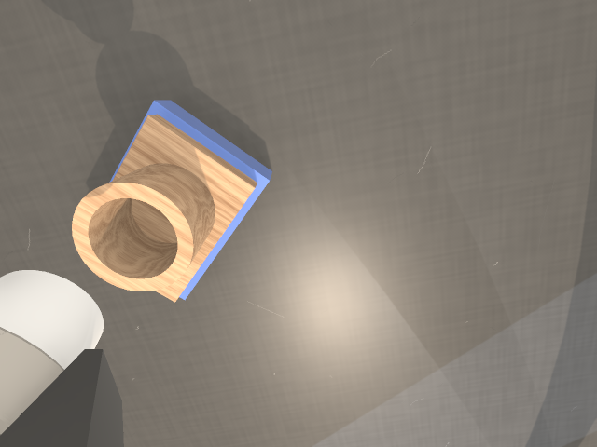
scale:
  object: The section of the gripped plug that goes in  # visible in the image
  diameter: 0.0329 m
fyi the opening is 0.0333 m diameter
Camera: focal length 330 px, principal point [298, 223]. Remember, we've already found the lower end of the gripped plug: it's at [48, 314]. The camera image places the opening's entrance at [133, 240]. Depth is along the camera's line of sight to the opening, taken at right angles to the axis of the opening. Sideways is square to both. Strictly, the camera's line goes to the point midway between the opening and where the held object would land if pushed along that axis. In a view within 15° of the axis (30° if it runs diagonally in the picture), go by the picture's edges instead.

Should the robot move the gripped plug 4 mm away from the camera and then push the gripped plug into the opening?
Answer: Not yet. That move goes the wrong way. Swing the gripped plug's back end 4° up in the image and 4° toward the camera, pivoting on its leading end. Move the gripped plug 4 mm toward the camera. Then push it straight in.
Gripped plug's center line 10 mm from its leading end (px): [19, 344]
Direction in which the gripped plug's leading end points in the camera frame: [0.00, -0.45, 0.89]
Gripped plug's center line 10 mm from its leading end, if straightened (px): [18, 340]
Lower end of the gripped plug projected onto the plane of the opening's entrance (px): [125, 246]
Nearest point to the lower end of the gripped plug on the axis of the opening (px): [58, 305]
